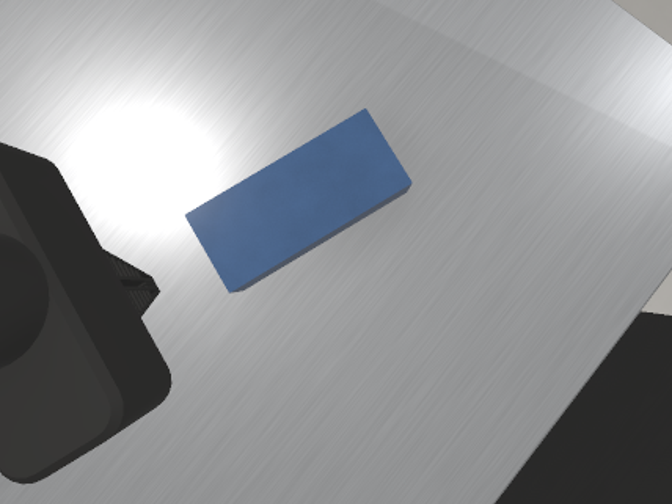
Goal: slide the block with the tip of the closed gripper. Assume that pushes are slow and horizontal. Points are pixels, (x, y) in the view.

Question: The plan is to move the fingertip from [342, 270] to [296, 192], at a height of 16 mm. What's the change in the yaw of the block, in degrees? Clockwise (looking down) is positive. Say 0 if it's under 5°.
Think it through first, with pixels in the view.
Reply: In the view, it goes mostly up.
The center of mass is at [302, 203].
The push's line passes through the center of mass.
Pushing up, through the center of mass, slides it with almost no turn.
Answer: 0
